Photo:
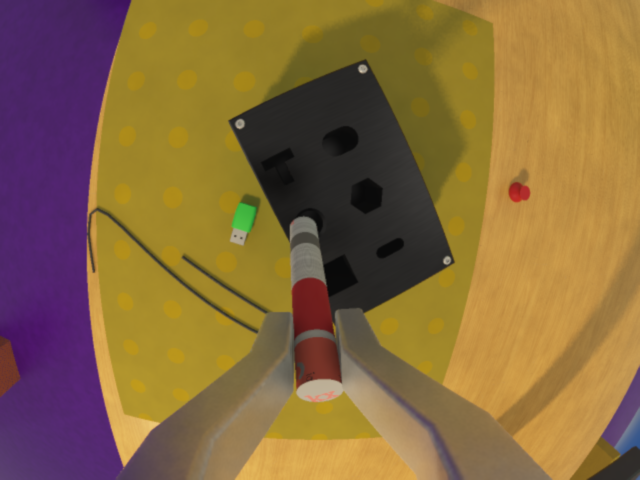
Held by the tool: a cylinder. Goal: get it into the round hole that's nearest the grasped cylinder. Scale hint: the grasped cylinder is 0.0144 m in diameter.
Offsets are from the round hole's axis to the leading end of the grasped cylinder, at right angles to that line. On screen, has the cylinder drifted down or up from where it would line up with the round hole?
Down

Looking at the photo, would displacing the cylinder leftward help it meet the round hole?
No

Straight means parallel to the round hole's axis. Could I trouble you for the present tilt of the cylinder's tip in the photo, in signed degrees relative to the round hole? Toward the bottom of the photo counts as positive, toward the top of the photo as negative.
-22°

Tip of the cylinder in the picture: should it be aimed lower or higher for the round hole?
lower
